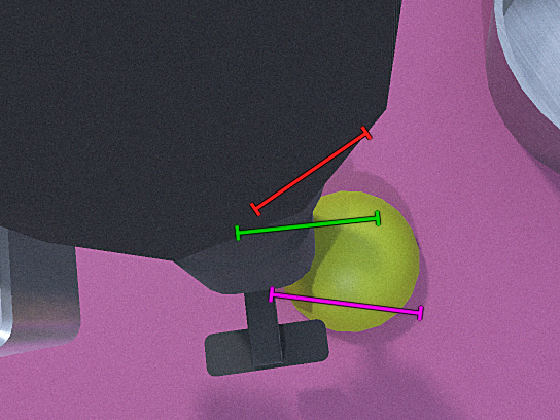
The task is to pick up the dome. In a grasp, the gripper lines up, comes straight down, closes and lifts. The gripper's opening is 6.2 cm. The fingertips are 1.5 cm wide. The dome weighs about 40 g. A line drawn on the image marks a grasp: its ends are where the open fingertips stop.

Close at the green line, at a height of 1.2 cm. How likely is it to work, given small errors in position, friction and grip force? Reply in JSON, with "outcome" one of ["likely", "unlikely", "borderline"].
{"outcome": "unlikely"}
